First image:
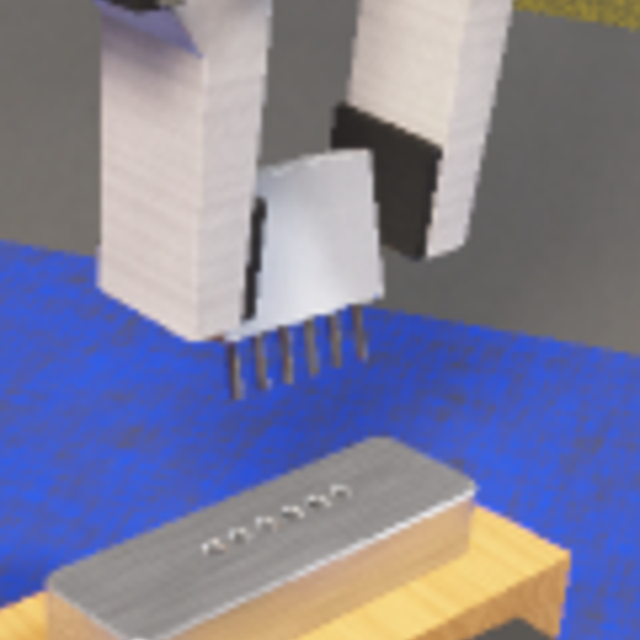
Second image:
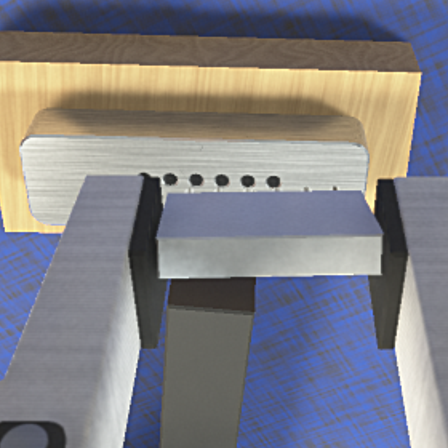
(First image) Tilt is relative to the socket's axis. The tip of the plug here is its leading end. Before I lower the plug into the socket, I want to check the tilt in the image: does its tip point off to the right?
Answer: Yes

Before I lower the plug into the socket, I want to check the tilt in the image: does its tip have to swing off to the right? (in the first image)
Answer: No

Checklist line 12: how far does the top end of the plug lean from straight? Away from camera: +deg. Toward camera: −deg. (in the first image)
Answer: 13.2°

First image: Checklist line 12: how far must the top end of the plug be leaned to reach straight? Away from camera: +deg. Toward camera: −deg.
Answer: -13.2°

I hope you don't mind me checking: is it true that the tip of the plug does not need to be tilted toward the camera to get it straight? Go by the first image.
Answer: Yes

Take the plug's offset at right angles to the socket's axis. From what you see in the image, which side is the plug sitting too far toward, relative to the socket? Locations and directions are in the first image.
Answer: The right

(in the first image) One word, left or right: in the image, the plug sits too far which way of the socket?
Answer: right

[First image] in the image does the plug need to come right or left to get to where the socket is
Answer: left

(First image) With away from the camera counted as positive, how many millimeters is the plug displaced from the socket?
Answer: 13.3 mm

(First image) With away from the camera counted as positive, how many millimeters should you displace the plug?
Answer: -13.3 mm
